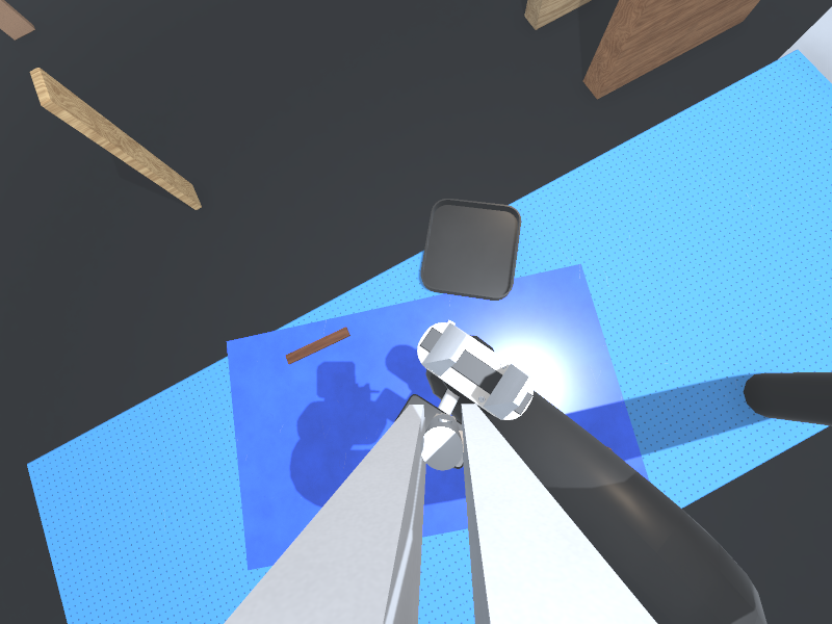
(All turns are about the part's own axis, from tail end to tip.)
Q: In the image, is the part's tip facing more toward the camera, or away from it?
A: Away
